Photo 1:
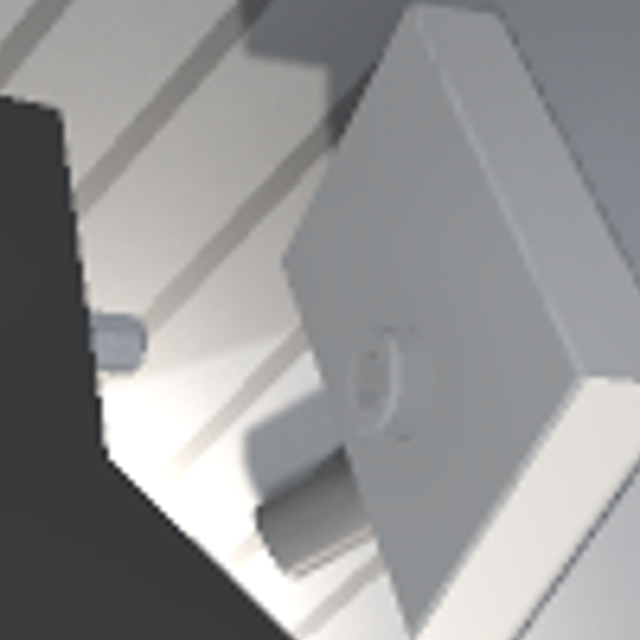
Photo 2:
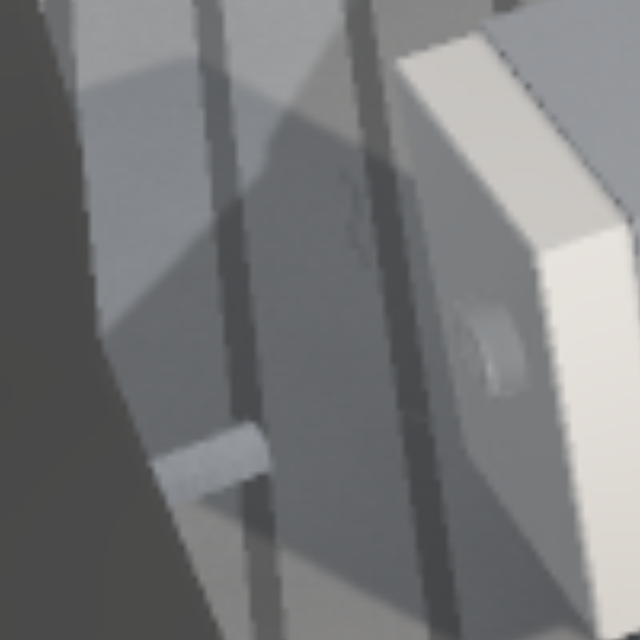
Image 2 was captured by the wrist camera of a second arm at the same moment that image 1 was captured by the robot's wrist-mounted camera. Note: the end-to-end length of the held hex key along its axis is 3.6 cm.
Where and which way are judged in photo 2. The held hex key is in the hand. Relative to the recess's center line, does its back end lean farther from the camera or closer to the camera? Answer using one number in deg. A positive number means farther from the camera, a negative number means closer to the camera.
-0.2
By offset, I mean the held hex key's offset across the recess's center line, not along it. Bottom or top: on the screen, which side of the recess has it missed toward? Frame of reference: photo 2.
bottom
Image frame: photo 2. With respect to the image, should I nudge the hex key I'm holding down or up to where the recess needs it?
up
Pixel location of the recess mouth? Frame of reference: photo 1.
(368, 380)
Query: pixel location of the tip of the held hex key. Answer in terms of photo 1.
(138, 346)
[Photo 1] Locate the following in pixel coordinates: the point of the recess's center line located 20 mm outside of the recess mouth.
(68, 346)
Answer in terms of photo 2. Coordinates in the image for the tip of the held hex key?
(262, 443)
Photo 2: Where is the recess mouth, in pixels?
(470, 353)
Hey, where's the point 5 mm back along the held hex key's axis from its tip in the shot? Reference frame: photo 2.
(191, 470)
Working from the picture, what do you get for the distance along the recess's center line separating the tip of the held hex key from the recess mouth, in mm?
15 mm
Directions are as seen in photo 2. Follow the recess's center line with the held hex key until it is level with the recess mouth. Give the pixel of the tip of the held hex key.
(474, 368)
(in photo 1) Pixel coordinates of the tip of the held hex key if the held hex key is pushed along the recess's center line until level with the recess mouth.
(362, 371)
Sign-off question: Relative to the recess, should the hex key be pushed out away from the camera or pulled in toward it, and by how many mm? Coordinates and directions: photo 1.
In toward the camera, 1 mm
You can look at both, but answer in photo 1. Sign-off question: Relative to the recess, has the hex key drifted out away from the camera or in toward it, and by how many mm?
Out away from the camera, 1 mm
